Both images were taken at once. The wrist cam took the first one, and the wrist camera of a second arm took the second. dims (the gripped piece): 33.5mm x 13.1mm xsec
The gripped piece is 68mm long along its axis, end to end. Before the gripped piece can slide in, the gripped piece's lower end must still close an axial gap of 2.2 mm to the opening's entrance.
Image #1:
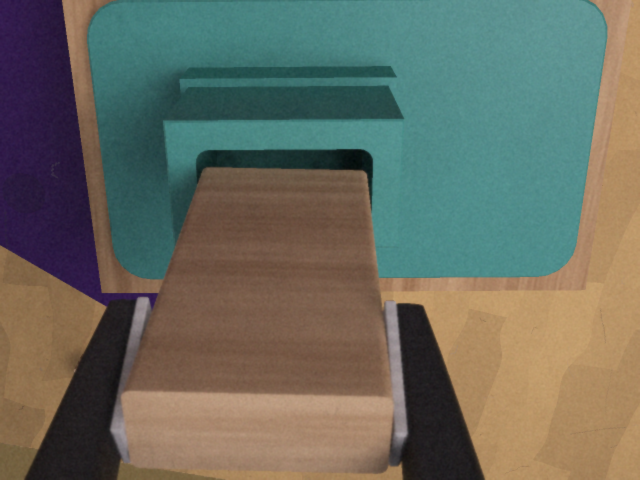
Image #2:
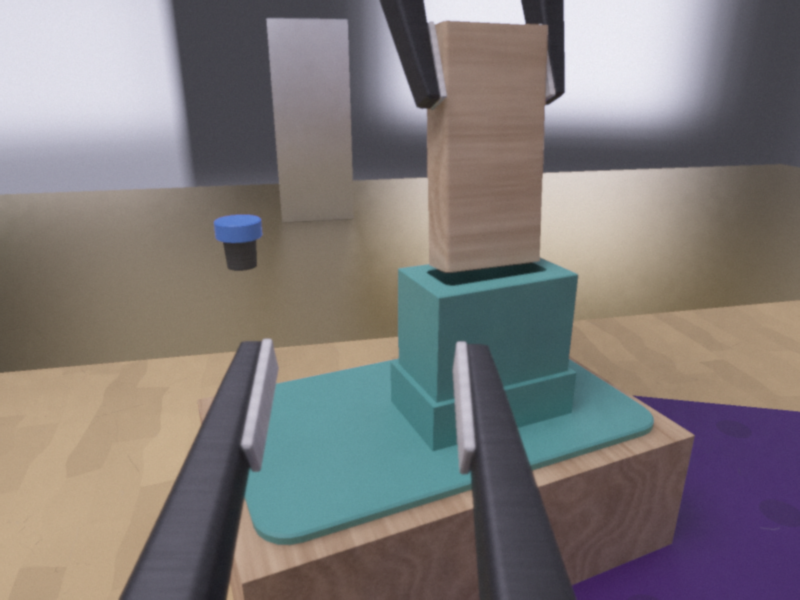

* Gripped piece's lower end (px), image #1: [284, 197]
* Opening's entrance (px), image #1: [284, 186]
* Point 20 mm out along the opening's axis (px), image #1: [281, 222]
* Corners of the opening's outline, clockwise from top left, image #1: [194, 150], [373, 148], [371, 222], [200, 223]
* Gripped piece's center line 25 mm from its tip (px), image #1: [277, 259]
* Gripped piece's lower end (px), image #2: [484, 262]
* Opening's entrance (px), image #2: [487, 270]
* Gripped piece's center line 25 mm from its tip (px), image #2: [485, 181]
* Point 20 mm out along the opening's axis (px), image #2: [490, 207]
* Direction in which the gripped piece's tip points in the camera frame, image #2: [0.03, 0.96, 0.27]
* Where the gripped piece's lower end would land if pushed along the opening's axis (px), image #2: [484, 269]
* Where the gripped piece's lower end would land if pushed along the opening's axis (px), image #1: [284, 194]
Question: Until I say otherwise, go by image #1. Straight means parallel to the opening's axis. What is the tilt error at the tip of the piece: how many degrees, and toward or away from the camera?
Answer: 6° toward the camera
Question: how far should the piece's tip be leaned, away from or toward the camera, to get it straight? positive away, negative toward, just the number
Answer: +6°
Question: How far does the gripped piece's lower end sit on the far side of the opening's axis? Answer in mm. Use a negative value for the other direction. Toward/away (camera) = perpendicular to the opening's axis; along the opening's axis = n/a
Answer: 2
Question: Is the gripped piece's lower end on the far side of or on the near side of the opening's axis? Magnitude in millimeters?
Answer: 2 mm to the far side
